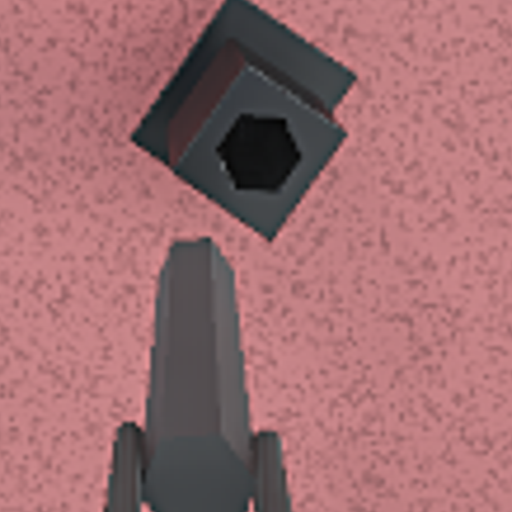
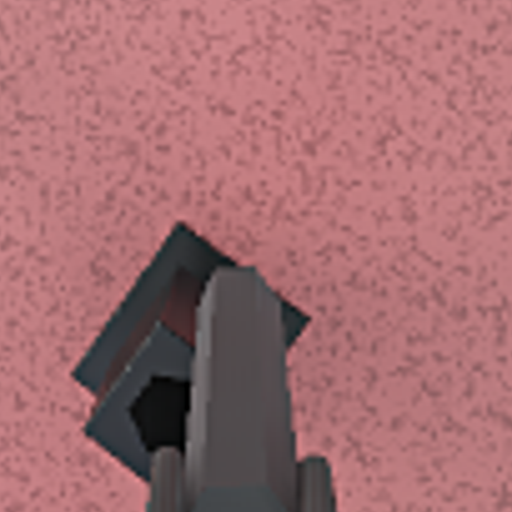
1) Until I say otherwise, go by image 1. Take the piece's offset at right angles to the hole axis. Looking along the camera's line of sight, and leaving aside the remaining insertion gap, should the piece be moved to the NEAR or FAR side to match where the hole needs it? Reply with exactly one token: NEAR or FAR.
NEAR
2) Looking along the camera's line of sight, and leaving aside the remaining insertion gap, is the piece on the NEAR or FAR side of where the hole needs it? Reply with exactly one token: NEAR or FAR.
FAR
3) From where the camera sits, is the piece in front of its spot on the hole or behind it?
behind
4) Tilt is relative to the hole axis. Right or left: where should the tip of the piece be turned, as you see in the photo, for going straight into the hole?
left
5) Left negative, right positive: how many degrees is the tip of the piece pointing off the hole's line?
2°
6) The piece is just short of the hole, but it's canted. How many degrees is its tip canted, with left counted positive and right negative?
-2°
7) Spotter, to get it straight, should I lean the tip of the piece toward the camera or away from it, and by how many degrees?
Toward the camera, 2°
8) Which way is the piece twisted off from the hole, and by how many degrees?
Counterclockwise, 12°
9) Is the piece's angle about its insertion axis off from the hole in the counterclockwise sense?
Yes.
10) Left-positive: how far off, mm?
17 mm
